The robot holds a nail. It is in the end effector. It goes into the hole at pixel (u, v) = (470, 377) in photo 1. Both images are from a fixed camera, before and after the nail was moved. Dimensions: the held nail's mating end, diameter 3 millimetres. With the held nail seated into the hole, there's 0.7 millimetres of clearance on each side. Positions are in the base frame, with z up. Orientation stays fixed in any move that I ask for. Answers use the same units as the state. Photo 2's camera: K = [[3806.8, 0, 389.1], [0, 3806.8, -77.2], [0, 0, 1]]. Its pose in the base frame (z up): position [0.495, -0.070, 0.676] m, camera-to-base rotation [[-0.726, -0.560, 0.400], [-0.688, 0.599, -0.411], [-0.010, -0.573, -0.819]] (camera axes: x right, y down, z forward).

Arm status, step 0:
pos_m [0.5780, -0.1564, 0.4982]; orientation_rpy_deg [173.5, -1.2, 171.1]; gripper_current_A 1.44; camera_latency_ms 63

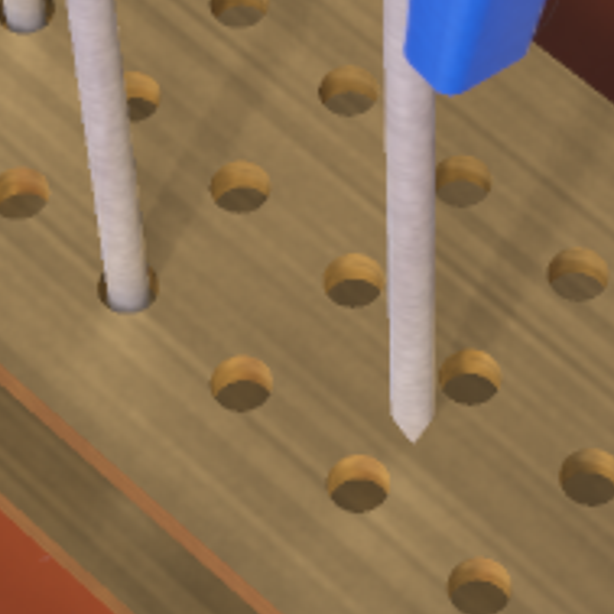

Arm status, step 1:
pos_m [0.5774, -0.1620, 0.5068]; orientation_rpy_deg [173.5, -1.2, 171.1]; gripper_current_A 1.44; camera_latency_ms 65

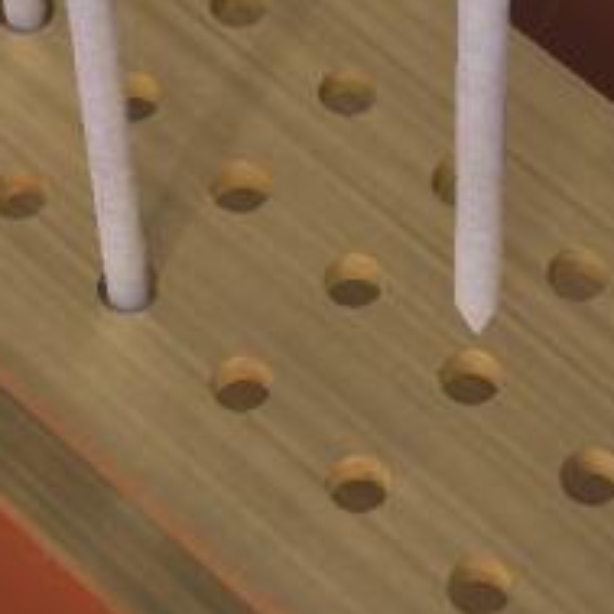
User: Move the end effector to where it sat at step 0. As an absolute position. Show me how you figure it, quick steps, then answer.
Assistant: Now at [0.5774, -0.1620, 0.5068]
Move by [0.0006, 0.0056, -0.0086]
x: 0.5774 + 0.0006 = 0.5780
y: -0.1620 + 0.0056 = -0.1564
z: 0.5068 - 0.0086 = 0.4982
So: [0.5780, -0.1564, 0.4982]

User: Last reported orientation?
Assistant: [173.5, -1.2, 171.1]

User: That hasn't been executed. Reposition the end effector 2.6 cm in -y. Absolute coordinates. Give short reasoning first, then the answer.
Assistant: Now at [0.5774, -0.1620, 0.5068]
Move by [0.0000, -0.0260, 0.0000]
x: 0.5774 + 0.0000 = 0.5774
y: -0.1620 - 0.0260 = -0.1880
z: 0.5068 + 0.0000 = 0.5068
So: [0.5774, -0.1880, 0.5068]
